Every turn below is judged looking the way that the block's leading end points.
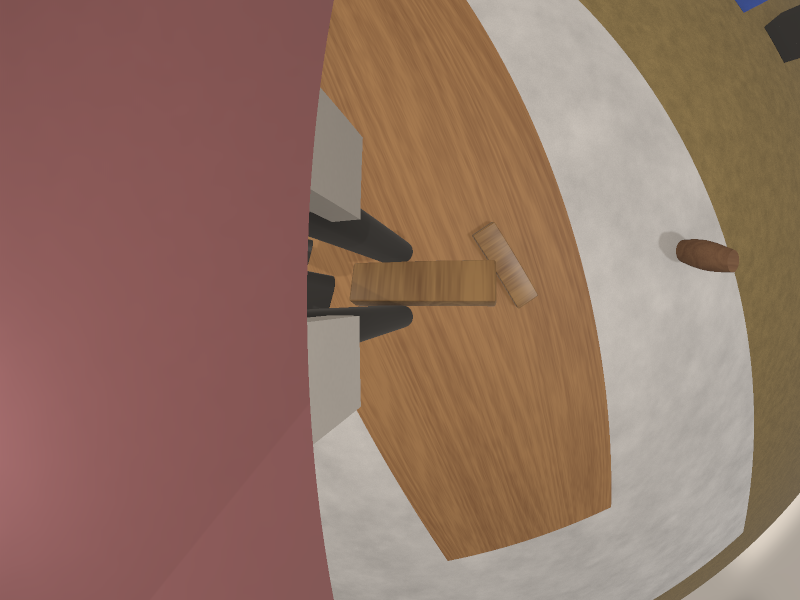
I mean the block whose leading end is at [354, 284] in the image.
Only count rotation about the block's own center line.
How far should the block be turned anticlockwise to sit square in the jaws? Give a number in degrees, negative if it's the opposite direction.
17
